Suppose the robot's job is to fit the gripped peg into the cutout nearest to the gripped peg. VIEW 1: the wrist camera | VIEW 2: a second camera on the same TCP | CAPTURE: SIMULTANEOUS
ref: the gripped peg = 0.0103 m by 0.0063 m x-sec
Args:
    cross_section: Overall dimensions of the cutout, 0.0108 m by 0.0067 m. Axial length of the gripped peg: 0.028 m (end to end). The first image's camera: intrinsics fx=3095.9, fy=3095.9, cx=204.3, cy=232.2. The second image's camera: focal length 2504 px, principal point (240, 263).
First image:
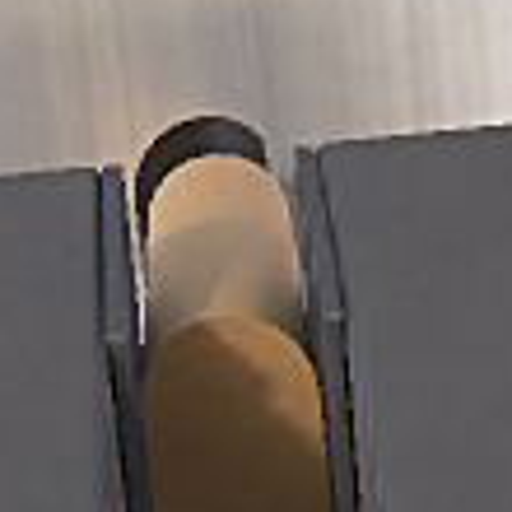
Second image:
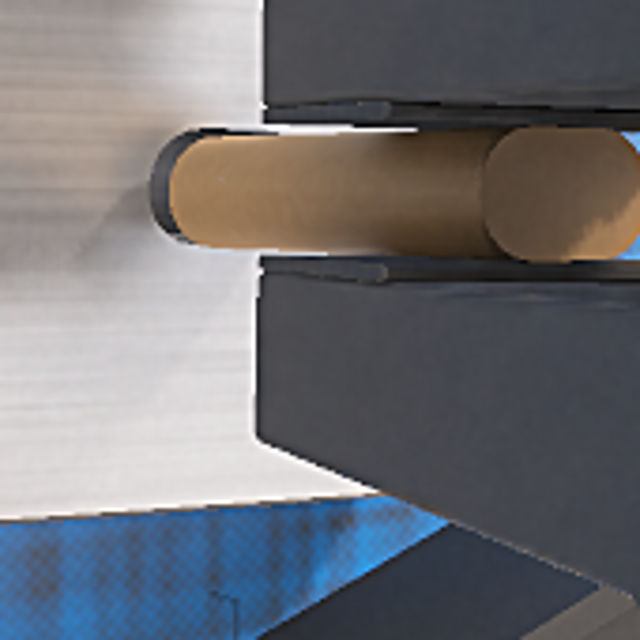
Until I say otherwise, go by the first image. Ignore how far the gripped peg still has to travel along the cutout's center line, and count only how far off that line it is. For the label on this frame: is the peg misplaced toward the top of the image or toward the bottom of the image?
Bottom

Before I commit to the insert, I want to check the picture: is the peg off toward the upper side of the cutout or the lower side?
It's off toward the lower side in the picture.

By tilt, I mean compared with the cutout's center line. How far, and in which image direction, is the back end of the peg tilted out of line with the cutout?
7° to the left
